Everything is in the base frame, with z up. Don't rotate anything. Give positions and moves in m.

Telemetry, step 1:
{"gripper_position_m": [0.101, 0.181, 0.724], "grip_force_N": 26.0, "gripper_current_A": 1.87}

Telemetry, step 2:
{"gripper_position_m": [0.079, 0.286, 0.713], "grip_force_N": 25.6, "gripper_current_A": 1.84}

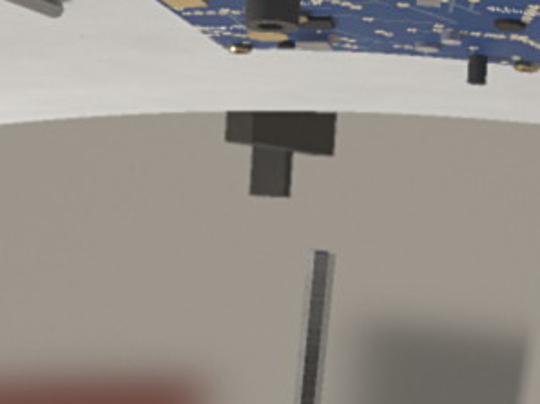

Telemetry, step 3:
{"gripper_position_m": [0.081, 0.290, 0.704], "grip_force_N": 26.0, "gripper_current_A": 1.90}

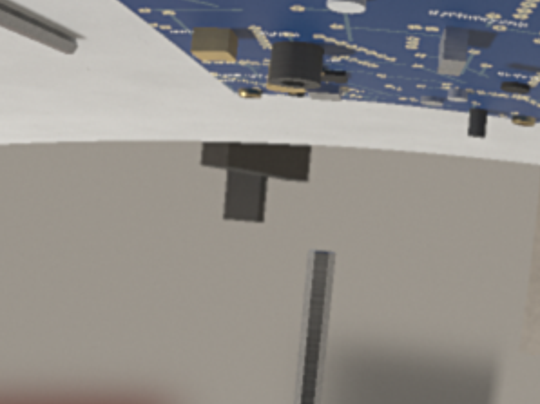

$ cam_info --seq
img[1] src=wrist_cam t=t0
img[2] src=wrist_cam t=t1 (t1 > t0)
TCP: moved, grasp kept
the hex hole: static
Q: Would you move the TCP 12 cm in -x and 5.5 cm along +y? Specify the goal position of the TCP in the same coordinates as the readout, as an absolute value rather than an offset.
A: [-0.039, 0.345, 0.704]
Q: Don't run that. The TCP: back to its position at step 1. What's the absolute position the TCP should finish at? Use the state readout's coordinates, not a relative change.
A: [0.101, 0.181, 0.724]
